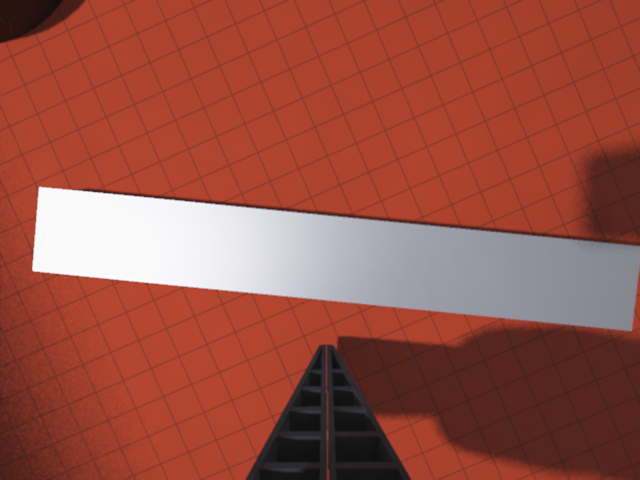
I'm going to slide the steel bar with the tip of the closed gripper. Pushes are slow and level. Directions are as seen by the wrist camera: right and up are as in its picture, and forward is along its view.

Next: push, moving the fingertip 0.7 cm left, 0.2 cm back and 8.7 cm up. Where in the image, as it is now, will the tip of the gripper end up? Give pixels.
(309, 141)

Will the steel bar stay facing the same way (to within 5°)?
No.
